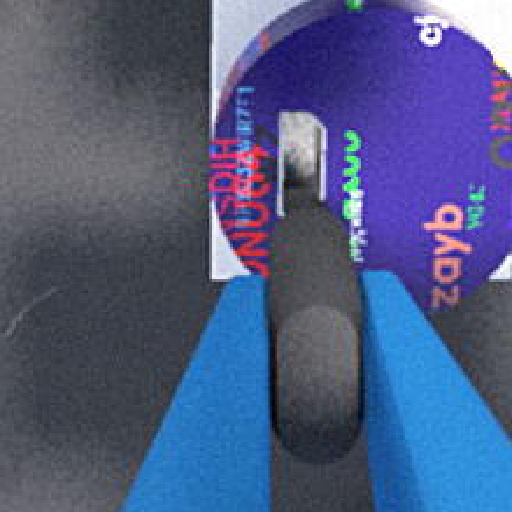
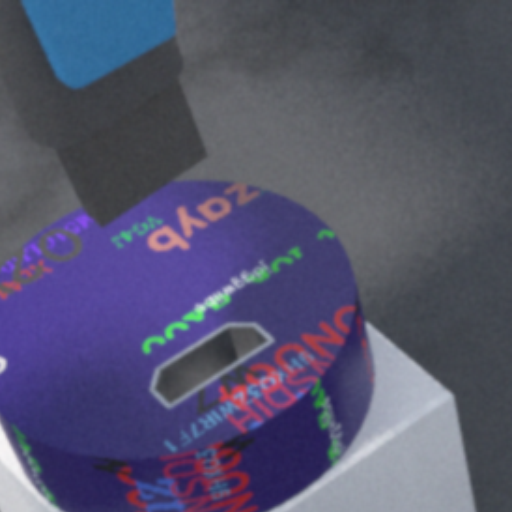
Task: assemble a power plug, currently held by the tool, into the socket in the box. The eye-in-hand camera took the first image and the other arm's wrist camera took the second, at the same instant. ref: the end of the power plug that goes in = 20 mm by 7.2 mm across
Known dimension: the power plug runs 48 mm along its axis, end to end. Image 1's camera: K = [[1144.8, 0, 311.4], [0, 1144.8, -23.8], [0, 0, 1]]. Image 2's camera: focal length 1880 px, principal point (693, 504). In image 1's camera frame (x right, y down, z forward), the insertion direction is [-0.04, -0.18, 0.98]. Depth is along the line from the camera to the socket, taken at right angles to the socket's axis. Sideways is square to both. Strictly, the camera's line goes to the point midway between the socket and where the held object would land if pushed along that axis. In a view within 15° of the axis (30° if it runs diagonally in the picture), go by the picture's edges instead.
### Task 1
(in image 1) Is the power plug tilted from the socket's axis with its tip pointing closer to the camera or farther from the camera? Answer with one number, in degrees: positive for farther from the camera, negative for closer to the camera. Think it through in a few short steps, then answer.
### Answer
Tip at (306, 247)
30 mm back along its center line: (313, 325)
If it were straight, that would be at (314, 338)
The difference has a component of 12.5 px closer to the camera
At about 6.72 px/mm, that's 12.5 / 6.72 = 1.9 mm
Its back end leans asin(1.9 / 30) = 4° that way, so its tip points farther from the camera
Answer: 4

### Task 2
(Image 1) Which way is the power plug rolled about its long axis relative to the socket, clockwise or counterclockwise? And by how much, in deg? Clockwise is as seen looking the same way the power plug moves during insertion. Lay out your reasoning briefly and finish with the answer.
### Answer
Across its tip, its midline runs from (284, 247) to (328, 246)
Matched to the socket, that would run from (284, 247) to (328, 247)
So it's rolled about 2° counterclockwise
Answer: counterclockwise, 2 degrees

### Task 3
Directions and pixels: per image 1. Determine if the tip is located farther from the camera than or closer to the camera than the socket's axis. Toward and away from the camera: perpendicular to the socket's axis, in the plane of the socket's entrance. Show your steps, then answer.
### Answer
Image 1: tip at (306, 247), socket at (302, 164)
Image 2: tip at (142, 181), socket at (207, 360)
Let g be the gap along the axis, d the offset away from image 1's camera, and s the offset to the right in image 1
s ≈ -0.6 mm
In image 1 it looks 13.5 mm out along the axis: 0.34 g + 0.94 d = 13.5
In image 2 it looks 28.7 mm out along the axis: 0.7 g + 0.33 d + 0.63 s = 28.7
Solving: g = 41.9 mm, d = -0.8 mm
Answer: closer

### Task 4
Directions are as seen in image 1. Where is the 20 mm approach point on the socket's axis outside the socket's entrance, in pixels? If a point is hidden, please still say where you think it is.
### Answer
(305, 201)

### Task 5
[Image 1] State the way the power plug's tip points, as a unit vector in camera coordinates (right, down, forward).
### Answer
[-0.03, -0.12, 0.99]

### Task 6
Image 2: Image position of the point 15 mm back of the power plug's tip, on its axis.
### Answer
(111, 109)

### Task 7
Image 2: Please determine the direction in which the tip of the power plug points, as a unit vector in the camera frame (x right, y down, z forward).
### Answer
[0.06, 0.57, 0.82]

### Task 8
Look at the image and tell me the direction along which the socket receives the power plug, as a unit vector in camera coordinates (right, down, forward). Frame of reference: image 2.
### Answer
[0.02, 0.61, 0.79]

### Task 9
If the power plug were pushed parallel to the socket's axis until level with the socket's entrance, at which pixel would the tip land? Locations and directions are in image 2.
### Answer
(205, 364)

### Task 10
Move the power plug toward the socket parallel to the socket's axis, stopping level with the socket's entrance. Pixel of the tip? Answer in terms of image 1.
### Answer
(298, 160)
